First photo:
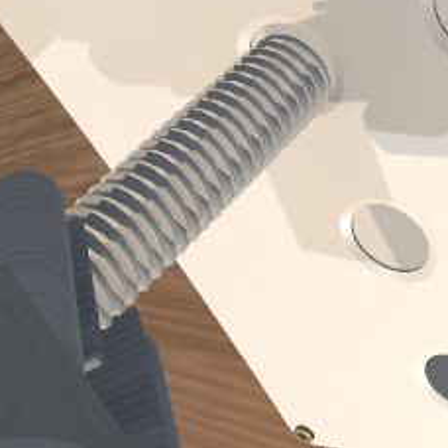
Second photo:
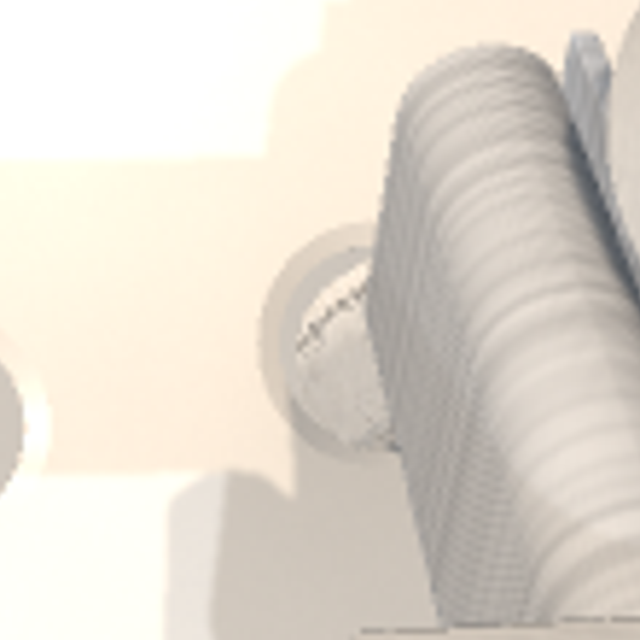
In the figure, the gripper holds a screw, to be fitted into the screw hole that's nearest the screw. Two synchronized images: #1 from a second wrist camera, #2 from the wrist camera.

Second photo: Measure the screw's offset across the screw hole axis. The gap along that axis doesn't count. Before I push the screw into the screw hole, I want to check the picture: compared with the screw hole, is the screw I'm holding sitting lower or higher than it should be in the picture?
lower
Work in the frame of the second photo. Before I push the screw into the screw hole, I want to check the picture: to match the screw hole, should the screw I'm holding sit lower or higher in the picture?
higher
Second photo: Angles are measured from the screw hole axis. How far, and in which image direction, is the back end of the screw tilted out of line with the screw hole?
3° to the right
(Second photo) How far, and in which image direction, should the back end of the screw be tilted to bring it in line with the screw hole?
3° to the left
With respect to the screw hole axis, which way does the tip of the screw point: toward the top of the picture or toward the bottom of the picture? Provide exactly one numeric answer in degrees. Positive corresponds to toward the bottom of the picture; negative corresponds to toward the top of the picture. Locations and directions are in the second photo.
+3
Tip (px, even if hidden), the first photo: (292, 73)
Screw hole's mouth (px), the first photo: (289, 67)
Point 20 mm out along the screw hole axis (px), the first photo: (234, 132)
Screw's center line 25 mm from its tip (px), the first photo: (210, 151)
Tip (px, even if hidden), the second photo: (382, 361)
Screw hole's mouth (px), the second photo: (377, 343)
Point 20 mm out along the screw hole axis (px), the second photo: (434, 321)
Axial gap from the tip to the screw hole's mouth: 2.0 mm
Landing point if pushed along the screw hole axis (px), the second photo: (377, 363)
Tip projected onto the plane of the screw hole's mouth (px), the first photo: (297, 67)
